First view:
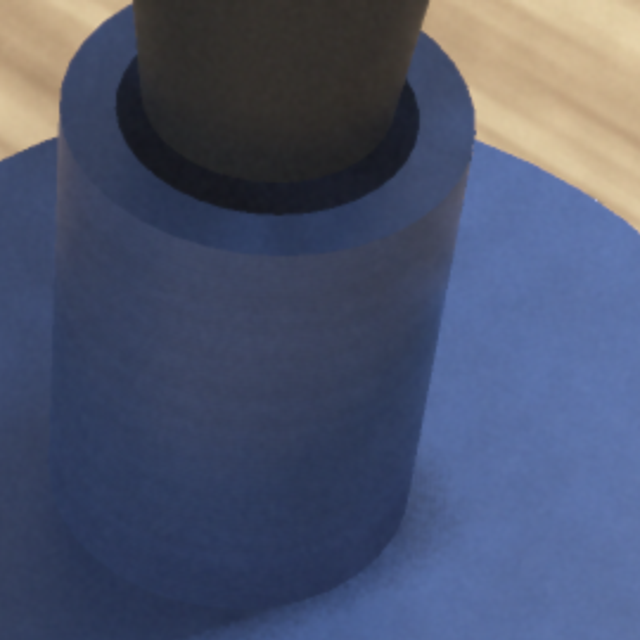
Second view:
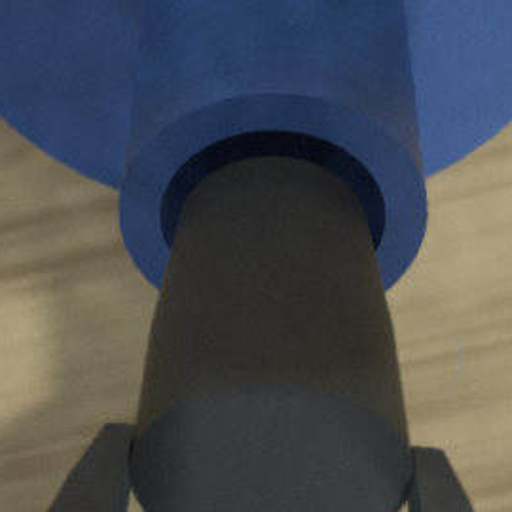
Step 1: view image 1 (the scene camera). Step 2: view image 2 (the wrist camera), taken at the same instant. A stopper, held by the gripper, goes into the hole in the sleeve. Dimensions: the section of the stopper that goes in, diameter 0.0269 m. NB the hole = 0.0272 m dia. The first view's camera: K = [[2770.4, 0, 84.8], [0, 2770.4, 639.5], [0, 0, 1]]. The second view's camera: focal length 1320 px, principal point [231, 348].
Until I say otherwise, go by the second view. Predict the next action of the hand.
It's lined up and straight, so push it straight in.

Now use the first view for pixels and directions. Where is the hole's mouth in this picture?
[267, 109]

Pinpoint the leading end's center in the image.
[268, 94]

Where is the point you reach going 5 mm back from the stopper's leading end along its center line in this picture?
[272, 50]

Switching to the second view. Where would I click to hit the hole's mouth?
[272, 221]

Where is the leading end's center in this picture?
[272, 231]

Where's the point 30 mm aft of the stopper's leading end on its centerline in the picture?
[271, 423]

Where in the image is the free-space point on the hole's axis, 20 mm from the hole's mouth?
[271, 340]

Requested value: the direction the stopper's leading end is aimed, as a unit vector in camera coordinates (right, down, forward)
[0.03, -0.72, 0.69]

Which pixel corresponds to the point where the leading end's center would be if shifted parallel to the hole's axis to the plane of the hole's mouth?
[272, 222]

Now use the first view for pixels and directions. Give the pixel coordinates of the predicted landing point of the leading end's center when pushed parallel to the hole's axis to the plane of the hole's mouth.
[266, 109]
